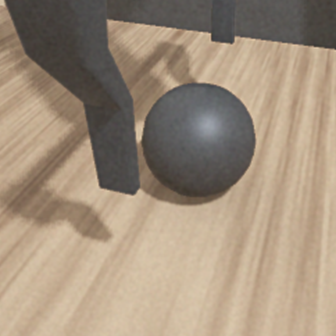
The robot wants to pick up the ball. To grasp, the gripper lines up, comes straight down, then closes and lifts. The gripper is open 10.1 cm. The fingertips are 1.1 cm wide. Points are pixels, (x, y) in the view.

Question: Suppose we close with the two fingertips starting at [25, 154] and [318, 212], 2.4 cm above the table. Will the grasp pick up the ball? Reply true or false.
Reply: false
